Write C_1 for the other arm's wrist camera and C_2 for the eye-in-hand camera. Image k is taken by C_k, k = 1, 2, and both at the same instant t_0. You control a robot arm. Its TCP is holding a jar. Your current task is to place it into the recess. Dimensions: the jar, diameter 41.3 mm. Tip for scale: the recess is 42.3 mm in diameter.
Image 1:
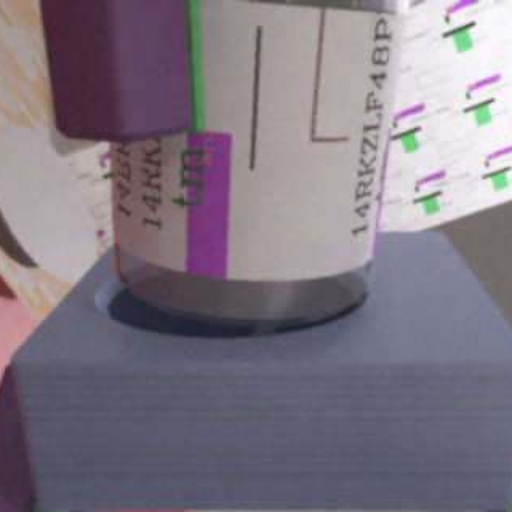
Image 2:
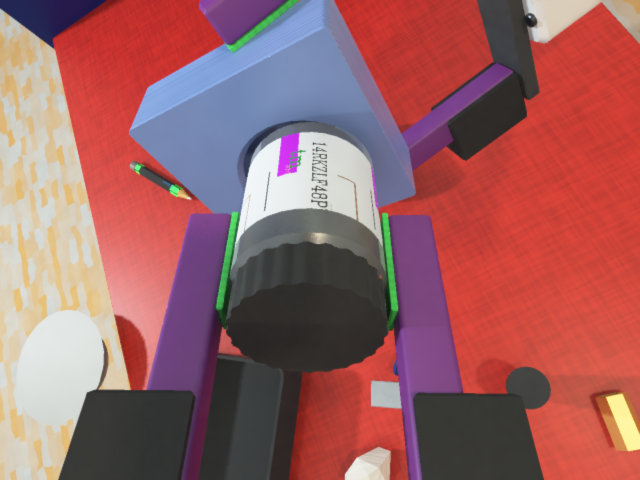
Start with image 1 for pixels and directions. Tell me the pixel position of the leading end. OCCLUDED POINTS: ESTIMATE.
x=244, y=280
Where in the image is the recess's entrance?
x=233, y=288
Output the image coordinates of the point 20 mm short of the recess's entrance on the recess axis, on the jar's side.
x=228, y=168
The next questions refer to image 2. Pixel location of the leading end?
x=311, y=172
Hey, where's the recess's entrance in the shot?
x=303, y=175
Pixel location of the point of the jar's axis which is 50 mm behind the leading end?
x=308, y=290
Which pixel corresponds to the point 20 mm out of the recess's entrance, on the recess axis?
x=302, y=218
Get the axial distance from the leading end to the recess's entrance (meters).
0.0028 m
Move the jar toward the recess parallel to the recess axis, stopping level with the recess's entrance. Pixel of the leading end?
x=311, y=166
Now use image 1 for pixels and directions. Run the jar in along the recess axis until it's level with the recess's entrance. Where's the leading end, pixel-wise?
x=244, y=296
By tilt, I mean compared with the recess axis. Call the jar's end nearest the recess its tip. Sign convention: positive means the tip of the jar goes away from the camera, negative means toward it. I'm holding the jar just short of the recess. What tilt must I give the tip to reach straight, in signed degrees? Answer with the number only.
-3.3
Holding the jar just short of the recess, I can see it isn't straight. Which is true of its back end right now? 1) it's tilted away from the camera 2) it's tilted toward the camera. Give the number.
2
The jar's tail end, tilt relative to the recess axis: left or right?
Right
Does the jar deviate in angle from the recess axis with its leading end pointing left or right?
Left
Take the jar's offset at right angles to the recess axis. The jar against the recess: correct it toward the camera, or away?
away
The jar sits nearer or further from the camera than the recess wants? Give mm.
Nearer, 4.6 mm.
